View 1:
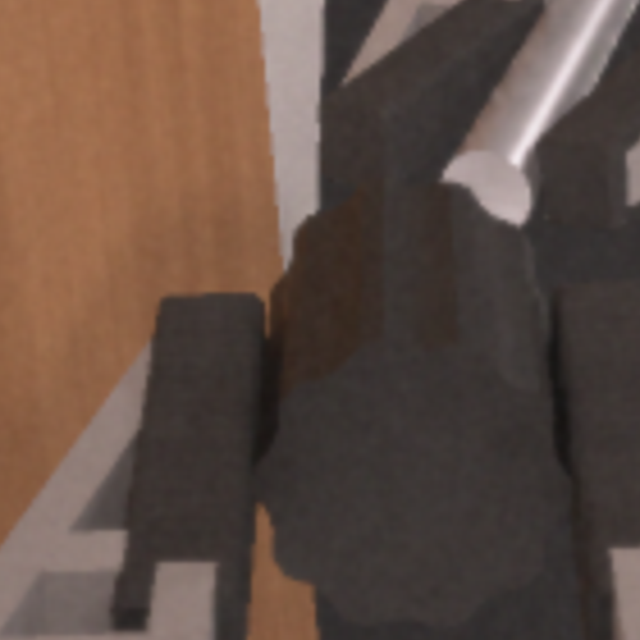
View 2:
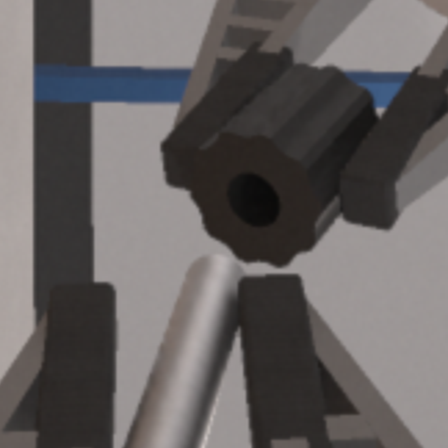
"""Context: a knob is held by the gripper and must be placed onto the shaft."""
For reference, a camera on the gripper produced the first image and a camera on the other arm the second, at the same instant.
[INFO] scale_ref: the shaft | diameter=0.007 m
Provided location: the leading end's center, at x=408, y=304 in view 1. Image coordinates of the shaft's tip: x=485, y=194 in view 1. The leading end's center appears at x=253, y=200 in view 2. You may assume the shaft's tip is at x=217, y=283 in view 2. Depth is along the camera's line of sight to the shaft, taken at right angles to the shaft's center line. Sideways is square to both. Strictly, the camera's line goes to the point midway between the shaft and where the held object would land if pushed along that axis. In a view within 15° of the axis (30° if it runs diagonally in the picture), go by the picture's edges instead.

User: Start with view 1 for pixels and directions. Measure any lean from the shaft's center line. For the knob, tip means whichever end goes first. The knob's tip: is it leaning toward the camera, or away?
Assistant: away

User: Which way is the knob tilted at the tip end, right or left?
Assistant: Left

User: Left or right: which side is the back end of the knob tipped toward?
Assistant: Right

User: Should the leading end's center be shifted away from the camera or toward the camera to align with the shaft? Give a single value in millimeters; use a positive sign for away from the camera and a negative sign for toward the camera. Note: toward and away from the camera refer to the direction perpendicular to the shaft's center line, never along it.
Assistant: 2.3

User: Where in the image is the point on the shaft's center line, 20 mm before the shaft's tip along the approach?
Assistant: x=412, y=323

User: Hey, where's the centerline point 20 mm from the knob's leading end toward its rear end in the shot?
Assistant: x=411, y=468

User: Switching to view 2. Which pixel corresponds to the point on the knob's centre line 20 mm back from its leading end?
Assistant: x=318, y=131

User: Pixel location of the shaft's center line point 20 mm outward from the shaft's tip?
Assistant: x=247, y=189

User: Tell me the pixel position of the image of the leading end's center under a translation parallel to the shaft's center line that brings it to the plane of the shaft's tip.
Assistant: x=221, y=303

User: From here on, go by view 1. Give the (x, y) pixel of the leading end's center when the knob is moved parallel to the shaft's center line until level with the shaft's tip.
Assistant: x=488, y=164
